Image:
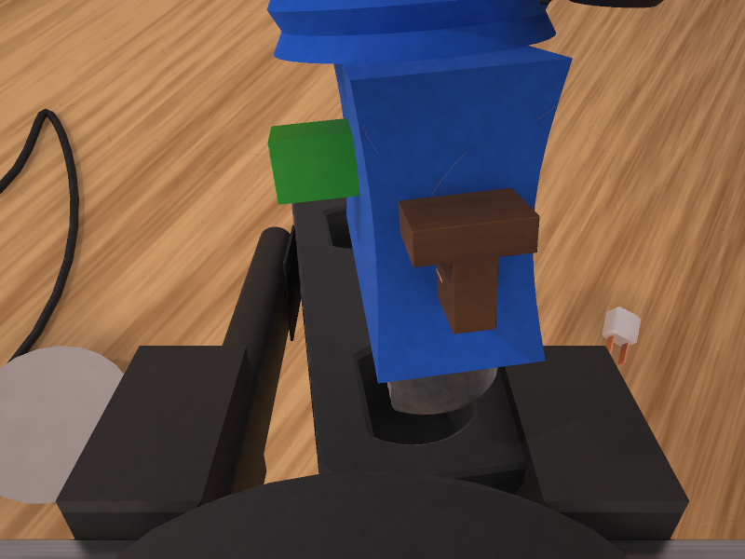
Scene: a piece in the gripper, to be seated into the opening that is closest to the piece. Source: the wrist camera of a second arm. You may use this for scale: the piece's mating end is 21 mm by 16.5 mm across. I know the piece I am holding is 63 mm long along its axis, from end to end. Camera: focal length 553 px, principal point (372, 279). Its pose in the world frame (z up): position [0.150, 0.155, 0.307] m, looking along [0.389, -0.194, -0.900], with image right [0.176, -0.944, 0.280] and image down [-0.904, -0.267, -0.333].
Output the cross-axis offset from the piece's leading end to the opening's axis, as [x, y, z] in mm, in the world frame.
[7.1, 1.3, -5.8]
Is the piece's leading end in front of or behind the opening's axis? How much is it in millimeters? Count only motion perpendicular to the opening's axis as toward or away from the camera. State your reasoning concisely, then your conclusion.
Tip at (424, 367), opening at (407, 386)
Gap along the axis ≈ 12.4 mm
Pushed straight in, it lands at (420, 426)
Its miss has a component of 39.1 px toward the viewer
Scale that way ≈ 4.38 px/mm
Offset = 39.1 / 4.38 = 8.9 mm
Answer: in front, 8.9 mm
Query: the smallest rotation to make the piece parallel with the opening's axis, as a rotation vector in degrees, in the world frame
[4, -3, -2]
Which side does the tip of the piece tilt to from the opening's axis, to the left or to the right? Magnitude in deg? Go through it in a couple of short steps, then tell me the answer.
Tip at (424, 367)
30 mm back along its center line: (416, 168)
If it were straight, that would be at (436, 173)
The difference has a component of 20.3 px to the left
At about 8.43 px/mm, that's 20.3 / 8.43 = 2.4 mm
Its rear end leans asin(2.4 / 30) = 5° that way, so its tip points to the right
Answer: right, 5 degrees
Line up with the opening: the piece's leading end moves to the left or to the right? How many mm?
left, 2.5 mm
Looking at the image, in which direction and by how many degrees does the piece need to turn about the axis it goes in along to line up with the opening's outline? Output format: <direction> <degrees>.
counterclockwise 3
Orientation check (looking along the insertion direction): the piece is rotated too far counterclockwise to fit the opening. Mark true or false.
False
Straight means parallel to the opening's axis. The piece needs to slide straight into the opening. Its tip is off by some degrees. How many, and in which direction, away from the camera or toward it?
3 degrees, toward the camera.
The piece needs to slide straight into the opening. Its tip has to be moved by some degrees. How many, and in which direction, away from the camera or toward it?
3 degrees, away from the camera.
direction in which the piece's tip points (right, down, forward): [0.08, 0.87, 0.48]
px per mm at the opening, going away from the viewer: 4.0
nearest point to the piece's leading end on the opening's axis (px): (410, 329)
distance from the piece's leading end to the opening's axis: 9.3 mm
